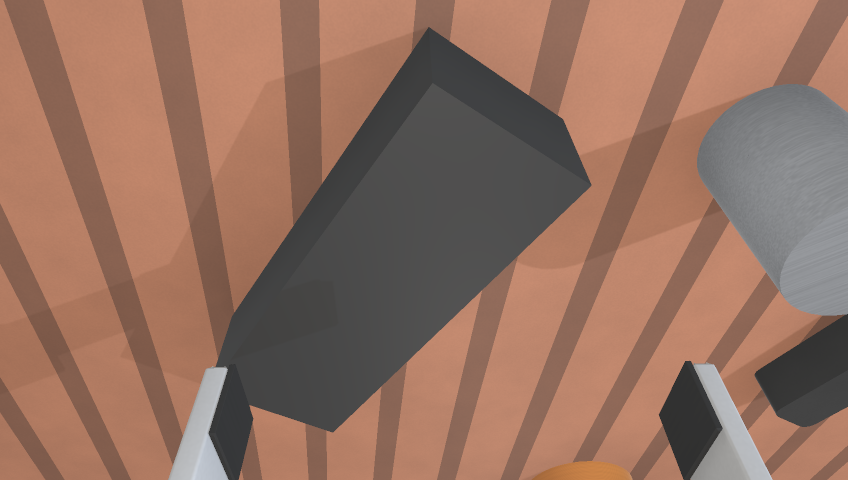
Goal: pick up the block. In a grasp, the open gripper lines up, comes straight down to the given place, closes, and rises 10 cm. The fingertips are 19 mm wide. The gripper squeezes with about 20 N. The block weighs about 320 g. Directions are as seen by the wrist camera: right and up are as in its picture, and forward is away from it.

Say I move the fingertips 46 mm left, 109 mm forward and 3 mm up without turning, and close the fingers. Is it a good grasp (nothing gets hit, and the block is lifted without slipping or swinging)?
No

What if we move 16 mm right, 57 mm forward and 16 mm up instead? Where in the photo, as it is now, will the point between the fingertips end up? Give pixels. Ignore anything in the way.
(498, 290)

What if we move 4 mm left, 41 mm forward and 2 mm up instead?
(435, 345)
